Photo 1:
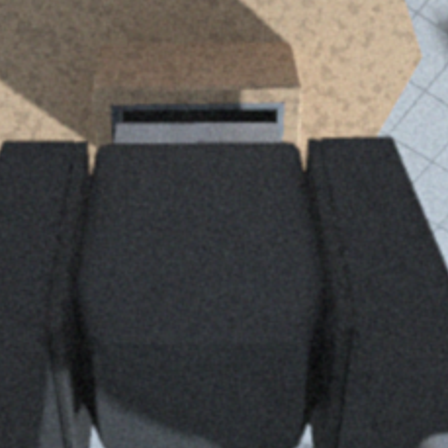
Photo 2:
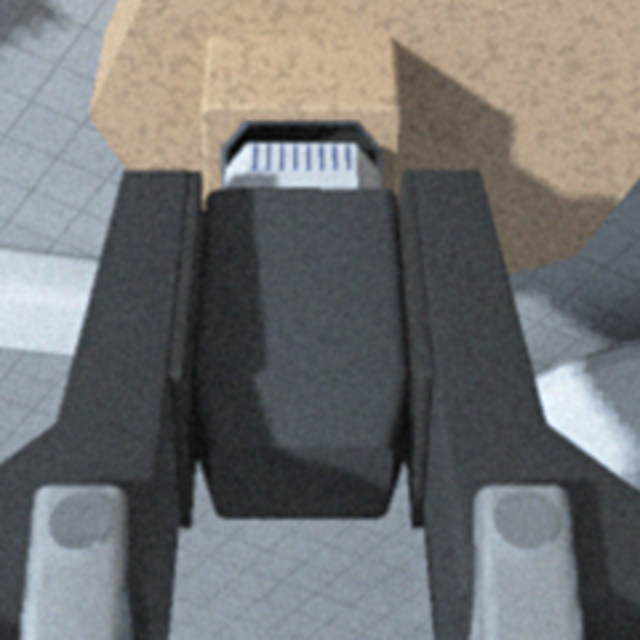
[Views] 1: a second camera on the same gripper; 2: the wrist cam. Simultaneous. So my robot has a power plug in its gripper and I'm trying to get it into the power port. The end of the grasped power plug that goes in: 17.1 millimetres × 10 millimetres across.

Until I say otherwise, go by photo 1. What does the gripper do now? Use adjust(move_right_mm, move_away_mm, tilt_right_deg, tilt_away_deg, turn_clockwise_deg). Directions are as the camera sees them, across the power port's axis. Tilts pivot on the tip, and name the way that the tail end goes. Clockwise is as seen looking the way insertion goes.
adjust(0.0, 0.0, 0, 0, 0)
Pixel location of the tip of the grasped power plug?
[197, 163]
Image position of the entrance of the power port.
[197, 151]
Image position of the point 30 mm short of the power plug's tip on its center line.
[200, 346]
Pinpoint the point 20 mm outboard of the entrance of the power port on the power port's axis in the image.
[200, 256]
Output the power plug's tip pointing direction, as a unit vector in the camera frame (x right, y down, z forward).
[-0.01, -0.56, 0.83]
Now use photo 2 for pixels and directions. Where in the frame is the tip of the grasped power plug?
[301, 173]
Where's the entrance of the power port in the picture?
[301, 156]
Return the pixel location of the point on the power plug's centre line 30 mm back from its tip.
[301, 419]
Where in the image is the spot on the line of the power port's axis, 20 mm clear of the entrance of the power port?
[300, 304]
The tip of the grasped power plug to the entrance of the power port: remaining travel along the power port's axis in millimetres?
2.6 mm
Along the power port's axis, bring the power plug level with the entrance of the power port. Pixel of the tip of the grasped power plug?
[301, 156]
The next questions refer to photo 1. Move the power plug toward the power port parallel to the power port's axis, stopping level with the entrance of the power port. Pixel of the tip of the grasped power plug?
[197, 151]
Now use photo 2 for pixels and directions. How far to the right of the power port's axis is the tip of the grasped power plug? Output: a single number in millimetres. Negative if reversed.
0.0
